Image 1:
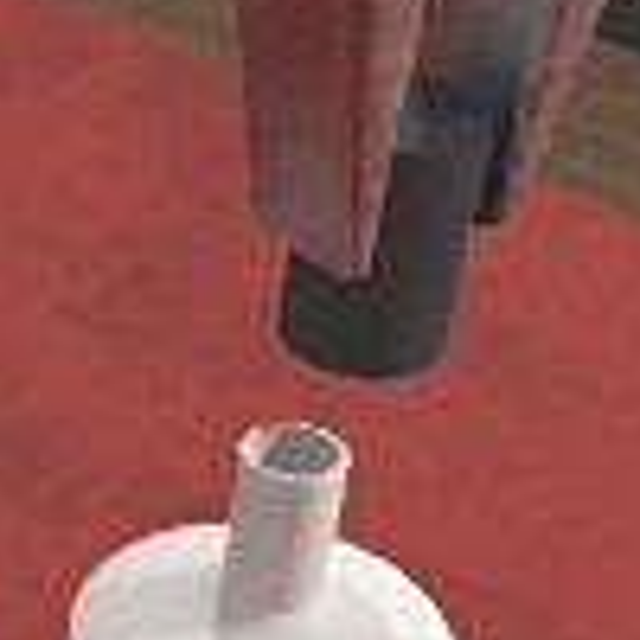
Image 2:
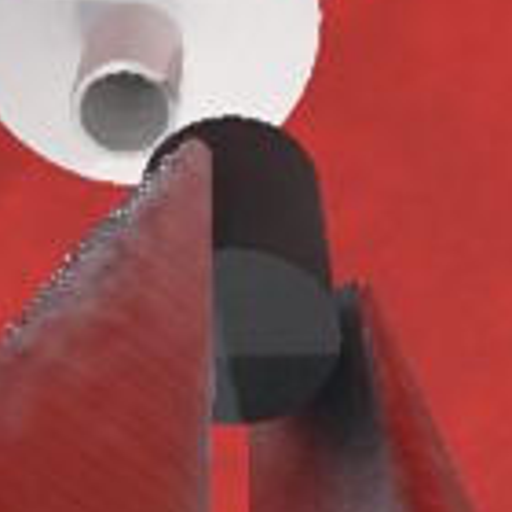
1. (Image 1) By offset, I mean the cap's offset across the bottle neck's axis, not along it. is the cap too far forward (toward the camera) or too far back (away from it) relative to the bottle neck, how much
too far back, 11.1 mm
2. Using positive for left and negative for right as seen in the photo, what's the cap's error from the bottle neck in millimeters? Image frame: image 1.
-4.7 mm
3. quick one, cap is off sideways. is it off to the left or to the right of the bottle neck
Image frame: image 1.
to the right
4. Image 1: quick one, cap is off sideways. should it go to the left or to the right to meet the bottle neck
to the left
